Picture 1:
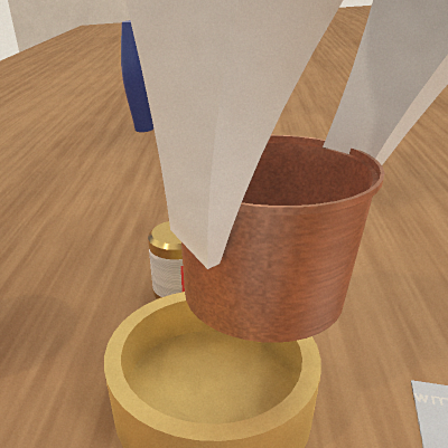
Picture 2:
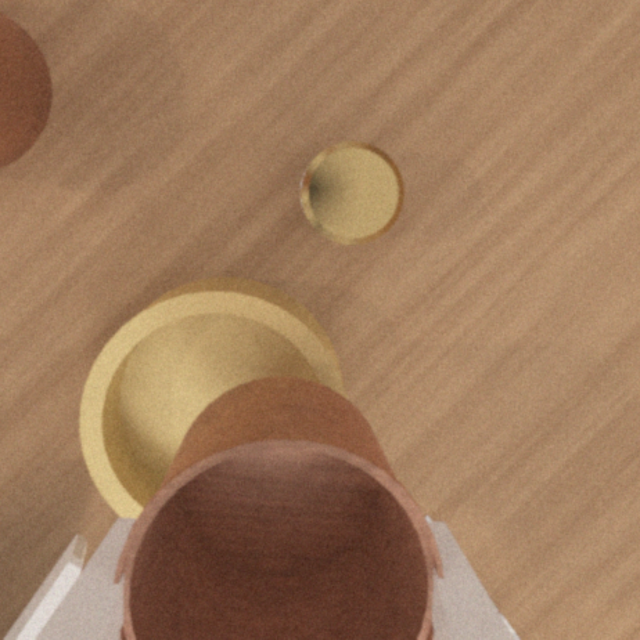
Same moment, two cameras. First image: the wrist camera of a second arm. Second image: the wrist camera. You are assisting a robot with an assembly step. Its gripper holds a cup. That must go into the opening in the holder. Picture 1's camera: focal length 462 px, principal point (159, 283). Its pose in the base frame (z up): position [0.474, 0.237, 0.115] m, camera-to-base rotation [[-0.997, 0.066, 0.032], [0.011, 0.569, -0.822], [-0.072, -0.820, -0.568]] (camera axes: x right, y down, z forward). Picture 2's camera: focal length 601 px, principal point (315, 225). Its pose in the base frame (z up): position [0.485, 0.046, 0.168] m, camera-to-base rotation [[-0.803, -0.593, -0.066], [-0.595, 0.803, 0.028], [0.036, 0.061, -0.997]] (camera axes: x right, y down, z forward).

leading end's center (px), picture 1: (261, 291)
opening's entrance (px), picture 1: (209, 351)
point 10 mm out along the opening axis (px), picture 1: (209, 330)
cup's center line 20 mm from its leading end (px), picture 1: (266, 240)
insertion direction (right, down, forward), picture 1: [0.07, 0.82, 0.57]
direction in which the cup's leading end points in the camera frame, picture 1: [0.05, 0.83, 0.56]
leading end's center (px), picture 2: (279, 478)
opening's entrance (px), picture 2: (215, 424)
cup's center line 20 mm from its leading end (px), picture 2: (280, 522)
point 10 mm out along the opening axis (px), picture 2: (210, 438)
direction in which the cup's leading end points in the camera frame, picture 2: [-0.06, -0.06, 1.00]
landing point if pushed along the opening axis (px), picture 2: (281, 444)
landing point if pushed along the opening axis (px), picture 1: (258, 336)
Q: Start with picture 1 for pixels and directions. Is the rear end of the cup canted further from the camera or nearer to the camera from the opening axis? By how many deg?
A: 1° further
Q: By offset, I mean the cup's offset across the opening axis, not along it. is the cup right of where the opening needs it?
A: yes
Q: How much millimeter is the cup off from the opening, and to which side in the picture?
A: 17.6 mm to the right
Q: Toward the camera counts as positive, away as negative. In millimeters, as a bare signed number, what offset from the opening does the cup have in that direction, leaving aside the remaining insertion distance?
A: -9.2
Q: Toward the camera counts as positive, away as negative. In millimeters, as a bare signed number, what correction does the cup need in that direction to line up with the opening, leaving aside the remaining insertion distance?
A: 9.2
